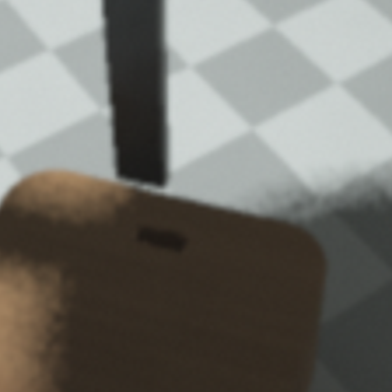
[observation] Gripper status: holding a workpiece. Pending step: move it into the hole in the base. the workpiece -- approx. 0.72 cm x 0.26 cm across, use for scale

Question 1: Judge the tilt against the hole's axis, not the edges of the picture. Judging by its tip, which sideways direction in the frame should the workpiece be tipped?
Right

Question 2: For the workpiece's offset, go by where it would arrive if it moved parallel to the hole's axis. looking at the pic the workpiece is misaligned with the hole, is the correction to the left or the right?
to the right

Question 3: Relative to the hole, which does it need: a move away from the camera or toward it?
toward

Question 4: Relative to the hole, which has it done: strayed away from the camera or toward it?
away
